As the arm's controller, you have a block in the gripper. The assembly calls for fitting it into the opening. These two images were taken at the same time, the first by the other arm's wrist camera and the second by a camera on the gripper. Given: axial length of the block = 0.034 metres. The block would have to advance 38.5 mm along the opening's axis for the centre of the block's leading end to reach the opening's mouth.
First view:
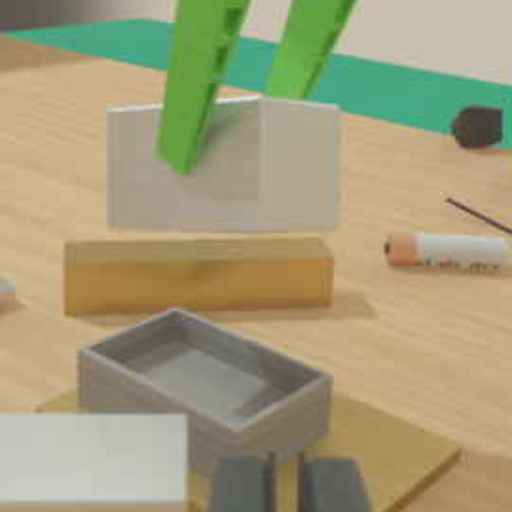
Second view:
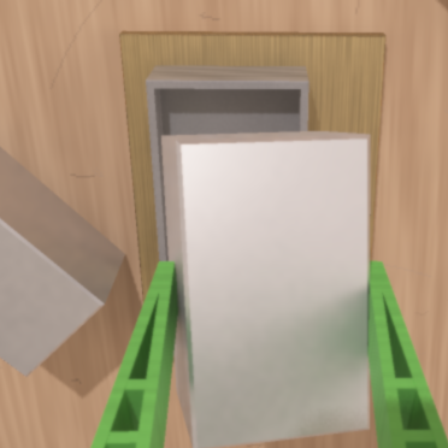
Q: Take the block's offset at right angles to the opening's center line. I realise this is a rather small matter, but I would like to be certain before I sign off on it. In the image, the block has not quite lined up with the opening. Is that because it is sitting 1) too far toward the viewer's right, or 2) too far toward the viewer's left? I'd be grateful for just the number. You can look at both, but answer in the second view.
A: 1
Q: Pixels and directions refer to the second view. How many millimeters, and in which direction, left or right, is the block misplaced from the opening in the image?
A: 5 mm, right
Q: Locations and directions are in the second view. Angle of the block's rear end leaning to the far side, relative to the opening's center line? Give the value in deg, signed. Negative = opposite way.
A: -15.9
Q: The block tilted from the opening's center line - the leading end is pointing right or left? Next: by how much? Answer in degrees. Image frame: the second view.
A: left, 10.6°
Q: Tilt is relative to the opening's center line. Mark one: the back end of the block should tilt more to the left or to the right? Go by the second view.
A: left
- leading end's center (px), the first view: (221, 230)
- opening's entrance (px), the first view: (203, 361)
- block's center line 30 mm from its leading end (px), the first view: (221, 121)
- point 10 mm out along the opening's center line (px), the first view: (204, 329)
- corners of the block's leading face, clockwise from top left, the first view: (111, 229), (191, 226), (336, 230), (259, 234)
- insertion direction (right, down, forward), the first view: [-0.06, 0.95, 0.31]
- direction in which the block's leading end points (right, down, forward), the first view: [0.00, 1.00, -0.01]
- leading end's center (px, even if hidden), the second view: (246, 262)
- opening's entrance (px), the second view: (230, 199)
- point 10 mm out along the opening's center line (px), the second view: (228, 213)
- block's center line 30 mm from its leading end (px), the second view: (276, 291)
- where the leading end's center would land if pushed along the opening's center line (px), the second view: (250, 200)
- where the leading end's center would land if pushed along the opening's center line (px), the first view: (216, 355)
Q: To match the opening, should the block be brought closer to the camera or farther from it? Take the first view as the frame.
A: Closer
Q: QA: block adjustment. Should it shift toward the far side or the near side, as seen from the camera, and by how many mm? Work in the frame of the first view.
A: Near side, 4 mm
